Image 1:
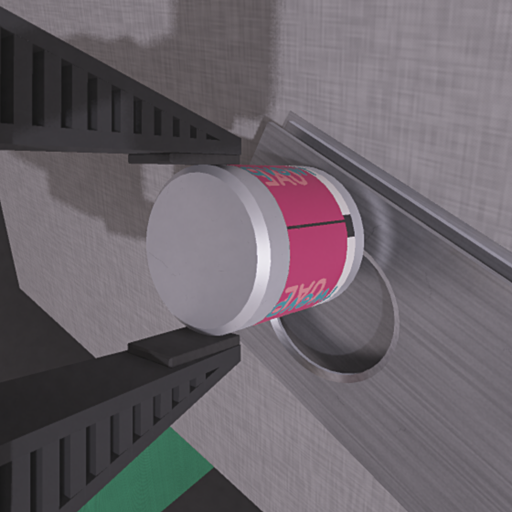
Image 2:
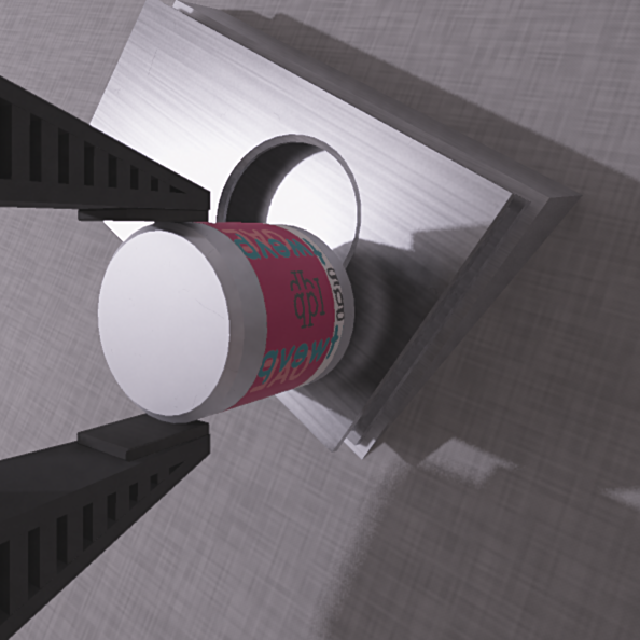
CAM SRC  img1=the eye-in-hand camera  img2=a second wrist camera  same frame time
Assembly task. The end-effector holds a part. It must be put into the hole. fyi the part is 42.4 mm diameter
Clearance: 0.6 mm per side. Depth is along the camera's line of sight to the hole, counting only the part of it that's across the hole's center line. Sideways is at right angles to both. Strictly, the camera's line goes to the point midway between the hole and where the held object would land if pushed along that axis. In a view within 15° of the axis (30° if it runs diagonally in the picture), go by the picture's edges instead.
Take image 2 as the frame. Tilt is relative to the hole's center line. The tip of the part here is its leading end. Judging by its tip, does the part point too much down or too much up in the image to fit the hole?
up
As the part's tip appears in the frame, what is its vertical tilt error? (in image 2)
Tip tilted up
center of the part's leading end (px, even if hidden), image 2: (284,304)
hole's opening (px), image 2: (281,219)
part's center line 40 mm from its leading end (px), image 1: (217,246)
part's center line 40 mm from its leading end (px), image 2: (182,318)
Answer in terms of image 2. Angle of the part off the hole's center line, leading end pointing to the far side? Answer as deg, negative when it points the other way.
1
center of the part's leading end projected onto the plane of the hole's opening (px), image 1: (309,232)
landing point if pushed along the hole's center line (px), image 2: (291,304)
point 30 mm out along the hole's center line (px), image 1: (268,336)
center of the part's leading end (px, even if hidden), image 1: (304,234)
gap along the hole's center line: 3 mm
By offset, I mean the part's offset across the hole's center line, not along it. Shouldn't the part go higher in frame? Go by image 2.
Yes
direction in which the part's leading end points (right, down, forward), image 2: [0.68, 0.01, 0.73]
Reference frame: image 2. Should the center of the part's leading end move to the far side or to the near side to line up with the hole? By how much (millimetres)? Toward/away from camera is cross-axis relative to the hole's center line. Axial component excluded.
far side, 6 mm
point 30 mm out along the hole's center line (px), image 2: (211,205)
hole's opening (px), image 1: (325,306)
